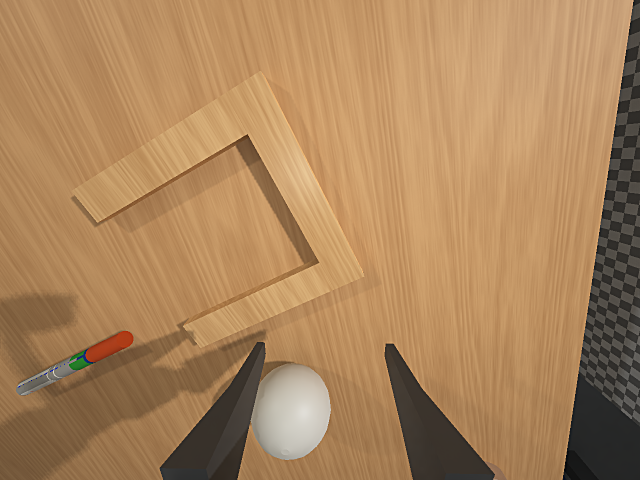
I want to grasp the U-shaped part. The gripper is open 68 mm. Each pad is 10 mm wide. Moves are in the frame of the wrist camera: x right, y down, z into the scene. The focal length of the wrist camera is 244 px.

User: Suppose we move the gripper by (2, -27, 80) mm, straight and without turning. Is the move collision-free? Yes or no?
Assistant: No
